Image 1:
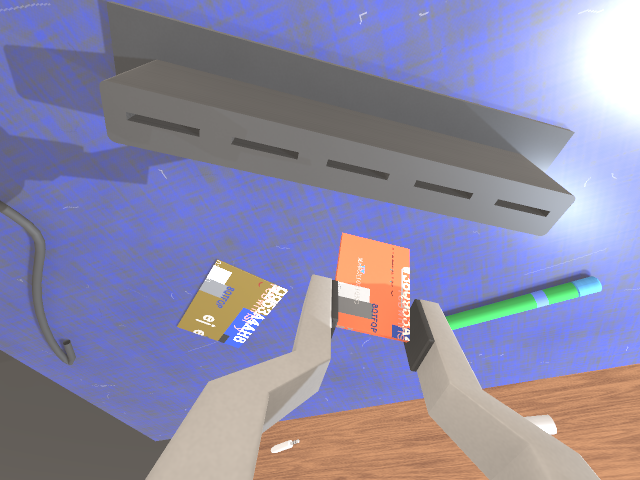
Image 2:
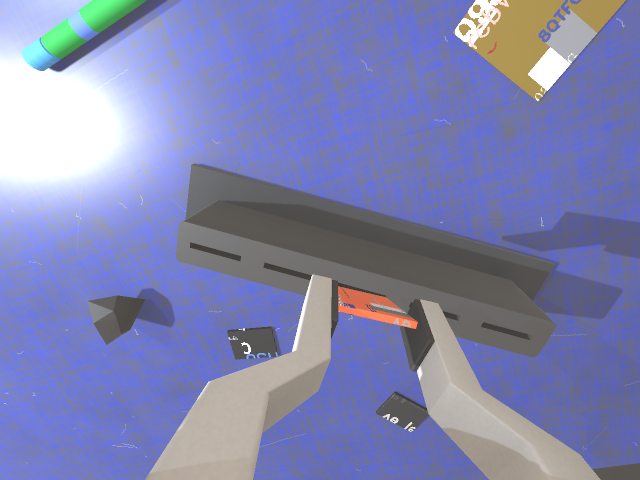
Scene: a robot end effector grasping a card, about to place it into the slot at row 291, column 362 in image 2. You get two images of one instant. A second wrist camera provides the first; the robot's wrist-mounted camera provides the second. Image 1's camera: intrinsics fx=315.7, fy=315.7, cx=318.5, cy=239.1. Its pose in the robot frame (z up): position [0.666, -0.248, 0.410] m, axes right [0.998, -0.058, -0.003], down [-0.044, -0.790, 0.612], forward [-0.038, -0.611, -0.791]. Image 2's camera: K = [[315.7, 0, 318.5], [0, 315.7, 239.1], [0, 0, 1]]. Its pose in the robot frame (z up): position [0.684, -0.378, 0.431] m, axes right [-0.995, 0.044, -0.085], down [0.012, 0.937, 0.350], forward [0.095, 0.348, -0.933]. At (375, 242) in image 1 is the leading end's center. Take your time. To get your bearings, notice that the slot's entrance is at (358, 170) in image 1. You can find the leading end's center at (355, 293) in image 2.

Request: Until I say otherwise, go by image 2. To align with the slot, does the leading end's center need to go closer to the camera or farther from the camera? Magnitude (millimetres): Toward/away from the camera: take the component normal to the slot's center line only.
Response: 14.8 mm farther

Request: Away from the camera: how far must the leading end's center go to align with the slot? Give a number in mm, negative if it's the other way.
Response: 14.8

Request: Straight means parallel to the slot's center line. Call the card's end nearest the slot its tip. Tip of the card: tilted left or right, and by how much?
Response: Left by 10.7°

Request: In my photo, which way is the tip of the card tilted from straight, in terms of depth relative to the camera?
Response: Away from the camera

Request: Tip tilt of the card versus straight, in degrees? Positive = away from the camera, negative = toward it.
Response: +17.5°
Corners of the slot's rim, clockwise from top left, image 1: (328, 159), (389, 173), (387, 180), (326, 166)
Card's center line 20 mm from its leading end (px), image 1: (371, 295)
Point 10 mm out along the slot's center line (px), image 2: (362, 303)
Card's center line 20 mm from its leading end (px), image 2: (367, 306)
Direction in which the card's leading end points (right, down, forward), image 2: [-0.07, -0.04, 1.00]
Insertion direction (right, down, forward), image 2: [0.08, -0.35, 0.93]
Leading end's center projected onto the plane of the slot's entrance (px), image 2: (354, 263)
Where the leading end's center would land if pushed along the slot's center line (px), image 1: (366, 202)

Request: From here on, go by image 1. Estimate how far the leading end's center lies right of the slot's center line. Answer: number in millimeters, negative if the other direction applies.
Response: 0.4

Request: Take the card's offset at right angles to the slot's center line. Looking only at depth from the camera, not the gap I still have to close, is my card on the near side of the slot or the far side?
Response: It's on the far side.

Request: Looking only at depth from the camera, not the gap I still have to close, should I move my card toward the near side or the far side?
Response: Toward the near side.
